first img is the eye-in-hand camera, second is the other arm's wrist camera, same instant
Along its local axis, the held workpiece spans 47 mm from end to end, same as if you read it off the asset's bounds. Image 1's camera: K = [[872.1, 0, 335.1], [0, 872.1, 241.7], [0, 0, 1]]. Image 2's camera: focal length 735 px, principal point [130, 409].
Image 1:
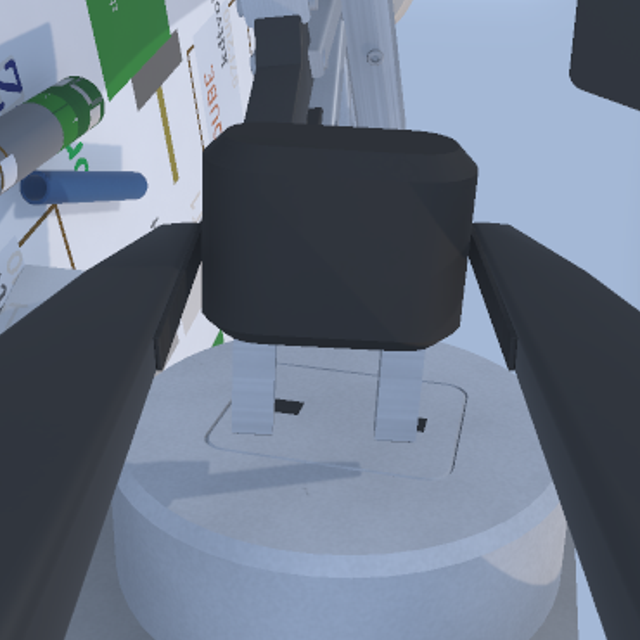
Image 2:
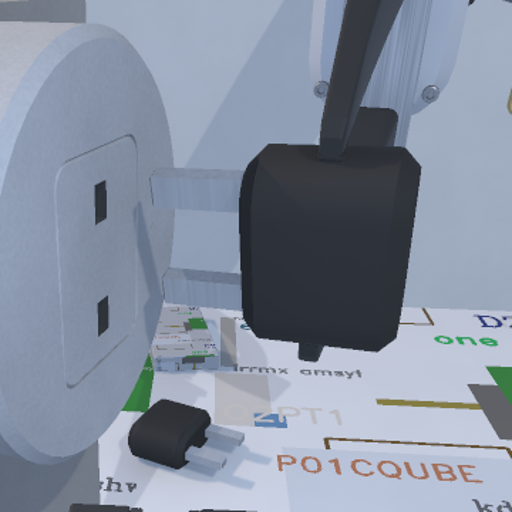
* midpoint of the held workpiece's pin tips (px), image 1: [323, 432]
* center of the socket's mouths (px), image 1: [342, 414]
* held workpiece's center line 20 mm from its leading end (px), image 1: [330, 316]
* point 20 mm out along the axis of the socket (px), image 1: [345, 307]
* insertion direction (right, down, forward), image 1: [-0.02, 0.95, 0.31]
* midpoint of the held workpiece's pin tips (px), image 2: [159, 238]
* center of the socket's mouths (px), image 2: [102, 261]
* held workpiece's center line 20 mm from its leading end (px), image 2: [258, 246]
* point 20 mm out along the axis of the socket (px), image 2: [203, 276]
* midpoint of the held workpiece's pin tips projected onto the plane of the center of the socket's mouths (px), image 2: [135, 235]
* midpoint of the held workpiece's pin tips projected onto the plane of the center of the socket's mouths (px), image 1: [323, 462]
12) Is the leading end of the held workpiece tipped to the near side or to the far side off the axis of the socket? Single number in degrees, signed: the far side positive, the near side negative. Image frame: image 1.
2.4
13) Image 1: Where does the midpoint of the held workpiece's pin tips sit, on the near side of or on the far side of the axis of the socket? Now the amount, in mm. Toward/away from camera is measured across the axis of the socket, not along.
15.3 mm to the near side
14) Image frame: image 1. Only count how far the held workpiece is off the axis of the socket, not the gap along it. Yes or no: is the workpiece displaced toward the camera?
Yes
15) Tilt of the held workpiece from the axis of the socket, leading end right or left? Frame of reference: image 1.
left
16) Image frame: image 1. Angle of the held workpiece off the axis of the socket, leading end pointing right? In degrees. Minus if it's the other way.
-2.3
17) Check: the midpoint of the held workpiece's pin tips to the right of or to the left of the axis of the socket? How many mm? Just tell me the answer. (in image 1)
3.1 mm left
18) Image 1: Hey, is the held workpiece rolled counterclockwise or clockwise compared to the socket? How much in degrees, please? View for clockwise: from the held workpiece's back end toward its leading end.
13.4 deg counterclockwise
